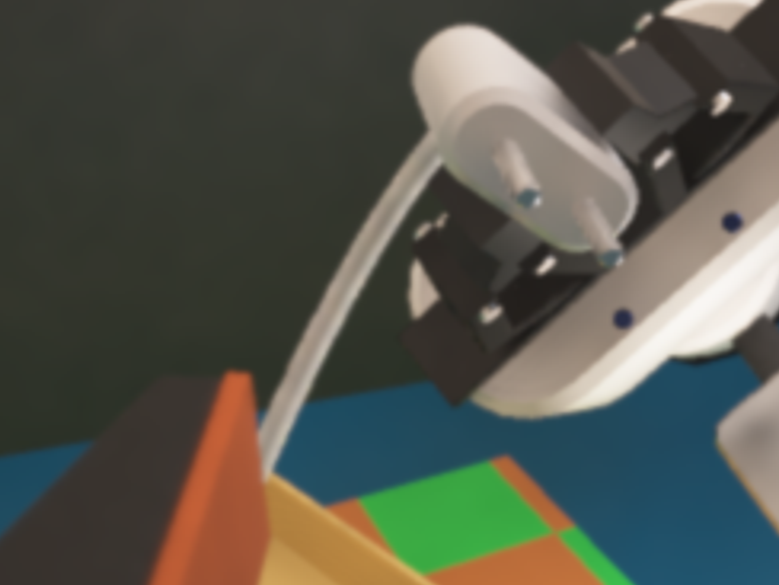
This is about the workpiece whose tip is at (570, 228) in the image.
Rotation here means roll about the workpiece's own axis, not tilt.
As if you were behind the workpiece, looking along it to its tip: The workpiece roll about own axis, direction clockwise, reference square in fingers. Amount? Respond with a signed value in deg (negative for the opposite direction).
+7

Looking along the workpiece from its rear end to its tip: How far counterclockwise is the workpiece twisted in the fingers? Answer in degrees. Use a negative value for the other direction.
-7

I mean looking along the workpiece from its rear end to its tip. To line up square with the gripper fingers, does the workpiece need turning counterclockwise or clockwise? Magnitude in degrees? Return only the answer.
7 degrees counterclockwise

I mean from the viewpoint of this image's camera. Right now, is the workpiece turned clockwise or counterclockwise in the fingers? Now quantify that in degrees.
7 degrees counterclockwise
